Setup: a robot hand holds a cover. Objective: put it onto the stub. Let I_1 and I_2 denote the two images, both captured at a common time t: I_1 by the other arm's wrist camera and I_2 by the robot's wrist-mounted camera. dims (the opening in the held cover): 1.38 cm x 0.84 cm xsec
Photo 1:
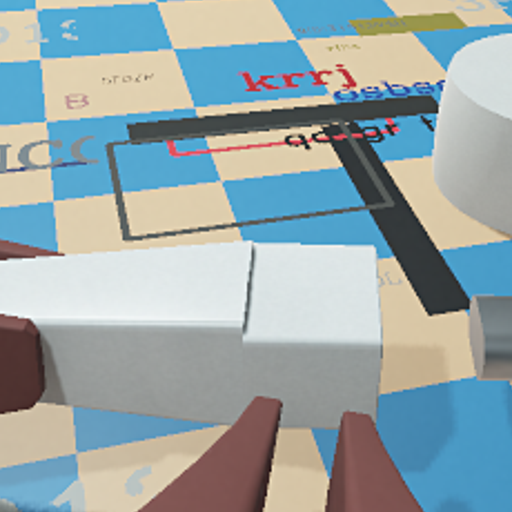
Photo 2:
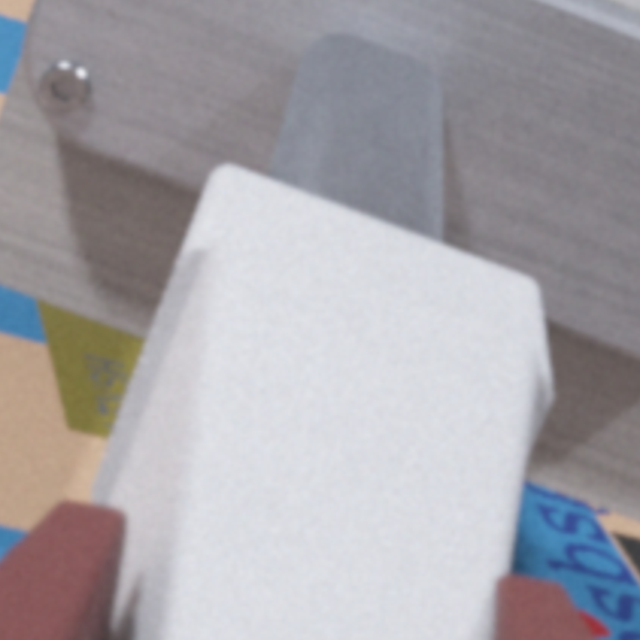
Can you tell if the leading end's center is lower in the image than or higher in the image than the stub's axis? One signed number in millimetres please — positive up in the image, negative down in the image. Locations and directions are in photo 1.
0.0
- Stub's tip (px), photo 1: (476,337)
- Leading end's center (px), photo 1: (375,334)
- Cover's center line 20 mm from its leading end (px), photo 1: (232,332)
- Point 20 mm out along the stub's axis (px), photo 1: (334,334)
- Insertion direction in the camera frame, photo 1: [1.00, 0.03, 0.06]
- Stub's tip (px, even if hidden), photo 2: (344,271)
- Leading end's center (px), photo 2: (335,338)
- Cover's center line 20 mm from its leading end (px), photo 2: (318,459)
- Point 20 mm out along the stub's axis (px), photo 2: (330,370)
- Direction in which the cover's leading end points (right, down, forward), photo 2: [0.00, -0.19, 0.98]
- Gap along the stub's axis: 14.2 mm
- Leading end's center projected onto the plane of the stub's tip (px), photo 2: (344,270)
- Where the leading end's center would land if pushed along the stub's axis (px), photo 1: (476,336)

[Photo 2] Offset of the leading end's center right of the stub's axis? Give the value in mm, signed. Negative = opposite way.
0.0
